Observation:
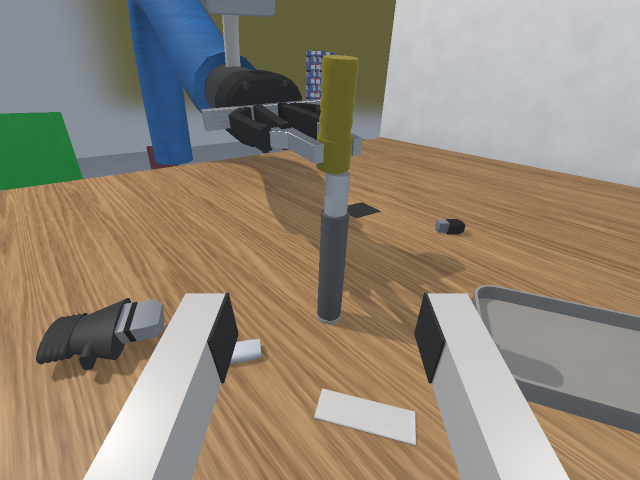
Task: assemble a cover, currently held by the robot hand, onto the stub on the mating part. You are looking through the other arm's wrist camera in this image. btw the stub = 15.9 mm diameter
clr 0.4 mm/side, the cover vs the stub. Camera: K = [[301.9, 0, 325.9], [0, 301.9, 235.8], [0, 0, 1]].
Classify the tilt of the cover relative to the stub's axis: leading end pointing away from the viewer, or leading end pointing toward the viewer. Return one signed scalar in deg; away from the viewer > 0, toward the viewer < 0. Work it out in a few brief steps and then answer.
If it were straight, the cover would be seen about 75° from end-on
It's seen about 66° from end-on
Its top leans 75 - 66 = 9° toward the viewer, so its leading end points away from the viewer
Answer: +9
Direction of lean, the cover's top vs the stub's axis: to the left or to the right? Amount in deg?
Right, 1 deg
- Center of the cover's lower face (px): (332,166)
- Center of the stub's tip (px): (338,173)
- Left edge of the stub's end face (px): (325,172)
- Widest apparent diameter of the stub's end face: 24 px
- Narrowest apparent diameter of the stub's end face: 7 px
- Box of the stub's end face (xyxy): [325, 169, 350, 176]
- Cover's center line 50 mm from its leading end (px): (339,81)
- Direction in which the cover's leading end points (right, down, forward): [-0.05, 0.80, 0.59]
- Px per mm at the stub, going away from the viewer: 0.4
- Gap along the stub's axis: 3.9 mm
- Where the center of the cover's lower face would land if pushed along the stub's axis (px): (332,172)
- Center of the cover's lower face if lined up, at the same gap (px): (338,167)
